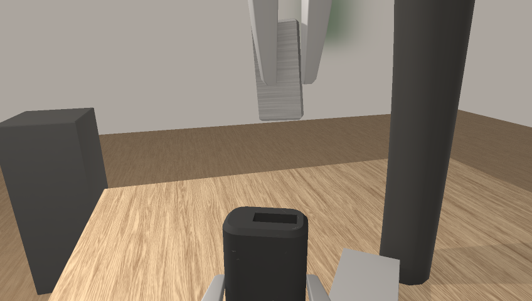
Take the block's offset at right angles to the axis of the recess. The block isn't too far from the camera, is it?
Yes, it is.
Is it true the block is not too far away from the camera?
No
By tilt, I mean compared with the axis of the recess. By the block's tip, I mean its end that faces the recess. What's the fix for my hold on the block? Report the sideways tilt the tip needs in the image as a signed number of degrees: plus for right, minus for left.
-5°
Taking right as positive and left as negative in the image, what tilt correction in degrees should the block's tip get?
-5°
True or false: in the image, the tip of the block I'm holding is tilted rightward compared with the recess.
True
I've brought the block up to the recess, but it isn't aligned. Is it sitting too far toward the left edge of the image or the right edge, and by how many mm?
The right edge, 2.1 mm
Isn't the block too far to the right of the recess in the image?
Yes
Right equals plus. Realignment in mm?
-2.1 mm
